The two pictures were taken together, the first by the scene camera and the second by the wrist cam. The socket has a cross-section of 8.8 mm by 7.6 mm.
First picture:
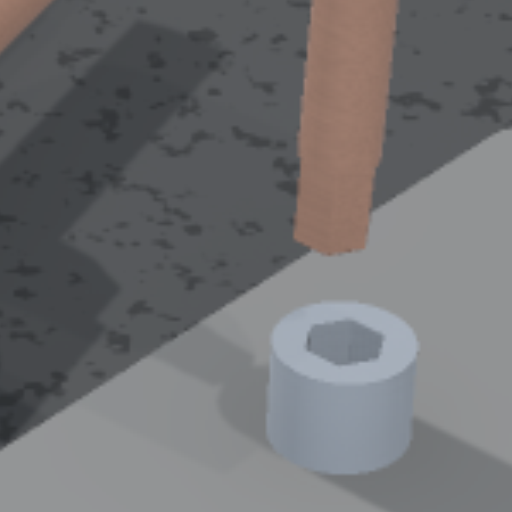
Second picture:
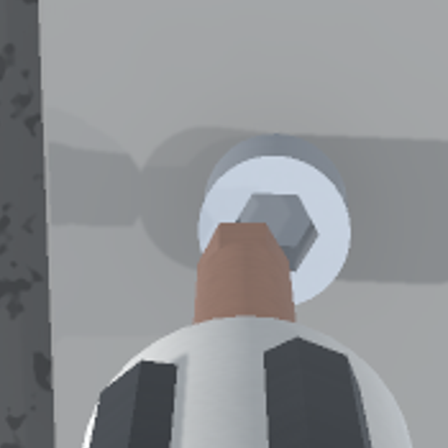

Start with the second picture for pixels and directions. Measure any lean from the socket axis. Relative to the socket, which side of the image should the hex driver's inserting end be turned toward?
Right
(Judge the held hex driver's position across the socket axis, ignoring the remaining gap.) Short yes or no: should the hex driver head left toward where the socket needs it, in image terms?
No
